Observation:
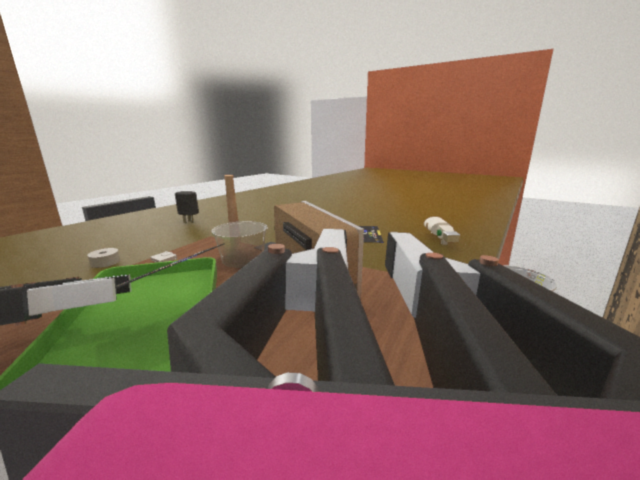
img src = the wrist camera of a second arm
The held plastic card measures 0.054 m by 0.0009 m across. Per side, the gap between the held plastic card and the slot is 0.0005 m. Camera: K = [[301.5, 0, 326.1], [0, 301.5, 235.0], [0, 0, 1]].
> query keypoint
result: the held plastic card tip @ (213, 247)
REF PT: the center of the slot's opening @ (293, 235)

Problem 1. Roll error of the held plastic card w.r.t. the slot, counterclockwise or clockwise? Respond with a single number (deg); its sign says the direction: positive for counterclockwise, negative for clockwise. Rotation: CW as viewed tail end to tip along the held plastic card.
+21
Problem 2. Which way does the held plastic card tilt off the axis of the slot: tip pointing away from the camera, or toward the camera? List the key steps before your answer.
If it were straight, the held plastic card would be seen about 86° from end-on
It's seen about 71° from end-on
Its tail end leans 86 - 71 = 15° toward the camera, so its tip points away from the camera
So: away
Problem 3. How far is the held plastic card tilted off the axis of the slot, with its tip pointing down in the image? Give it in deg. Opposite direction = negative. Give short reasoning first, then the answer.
Tip at (213, 247)
50 mm back along its center line: (153, 271)
If it were straight, that would be at (148, 257)
The difference has a component of 14.8 px down in the image
At about 1.26 px/mm, that's 14.8 / 1.26 = 11.7 mm
Its tail end leans asin(11.7 / 50) = 14° that way, so its tip points up in the image
So: -14
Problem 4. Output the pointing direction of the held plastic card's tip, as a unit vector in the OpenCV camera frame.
[0.69, -0.35, 0.63]
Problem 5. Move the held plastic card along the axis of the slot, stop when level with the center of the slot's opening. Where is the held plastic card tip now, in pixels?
(293, 235)
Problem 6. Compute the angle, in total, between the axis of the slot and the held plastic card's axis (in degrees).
21 degrees
